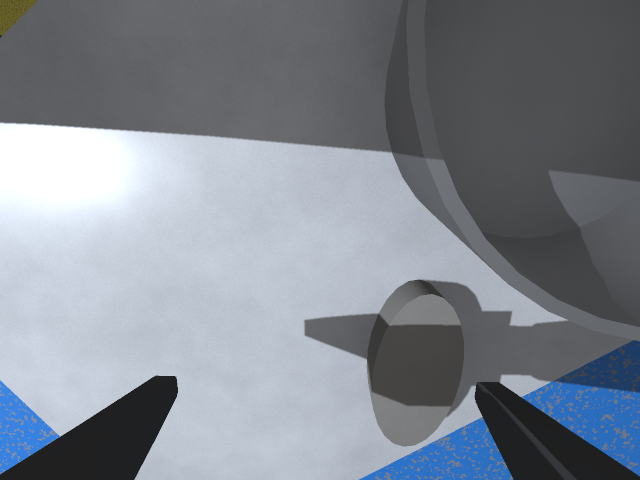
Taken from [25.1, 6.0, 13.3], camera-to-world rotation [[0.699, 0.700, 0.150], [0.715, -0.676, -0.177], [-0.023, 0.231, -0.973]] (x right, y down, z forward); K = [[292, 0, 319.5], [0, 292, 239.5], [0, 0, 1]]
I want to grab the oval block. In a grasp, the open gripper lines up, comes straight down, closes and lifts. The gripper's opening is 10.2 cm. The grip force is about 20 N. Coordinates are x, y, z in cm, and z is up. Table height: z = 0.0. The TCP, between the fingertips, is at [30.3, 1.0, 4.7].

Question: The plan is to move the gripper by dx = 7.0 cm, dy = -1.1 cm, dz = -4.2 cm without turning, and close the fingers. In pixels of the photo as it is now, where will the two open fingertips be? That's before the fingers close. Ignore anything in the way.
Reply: [306, 421] and [501, 425]

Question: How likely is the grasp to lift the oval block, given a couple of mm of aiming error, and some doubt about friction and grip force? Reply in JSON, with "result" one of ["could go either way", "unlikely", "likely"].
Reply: {"result": "could go either way"}

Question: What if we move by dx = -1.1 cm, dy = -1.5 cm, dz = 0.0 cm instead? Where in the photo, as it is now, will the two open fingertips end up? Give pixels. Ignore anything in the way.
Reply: [125, 389] and [419, 395]

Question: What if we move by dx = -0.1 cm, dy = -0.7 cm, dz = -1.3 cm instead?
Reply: [180, 368] and [443, 373]
